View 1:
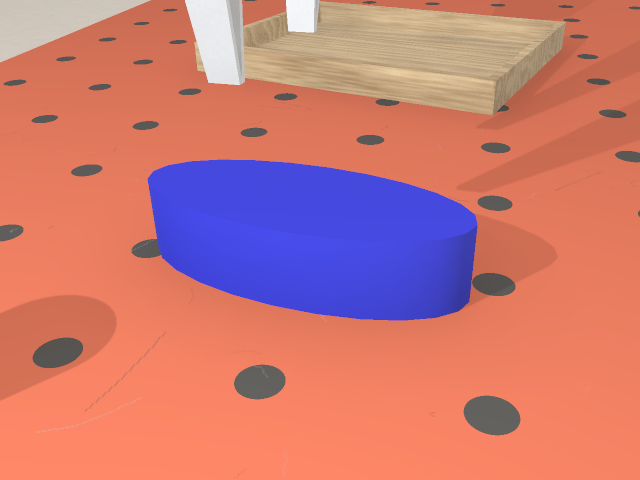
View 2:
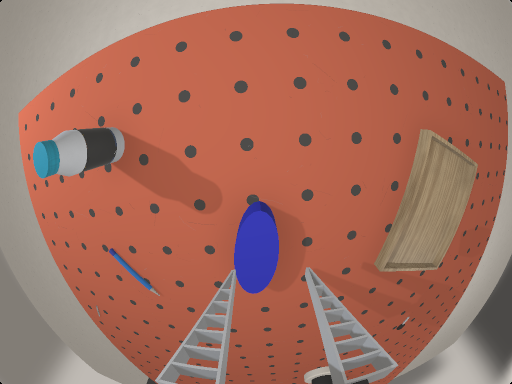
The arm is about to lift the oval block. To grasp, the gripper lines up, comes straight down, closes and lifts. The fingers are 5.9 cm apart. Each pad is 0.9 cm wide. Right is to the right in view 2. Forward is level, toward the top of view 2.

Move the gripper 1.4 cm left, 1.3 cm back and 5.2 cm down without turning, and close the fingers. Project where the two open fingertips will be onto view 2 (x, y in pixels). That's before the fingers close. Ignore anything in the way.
[228, 251] and [282, 250]

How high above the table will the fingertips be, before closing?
1.4 cm

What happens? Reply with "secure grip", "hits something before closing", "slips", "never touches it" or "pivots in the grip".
secure grip

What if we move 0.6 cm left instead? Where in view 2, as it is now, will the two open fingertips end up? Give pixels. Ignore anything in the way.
[229, 273] and [299, 271]

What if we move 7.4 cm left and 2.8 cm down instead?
[168, 250] and [223, 253]
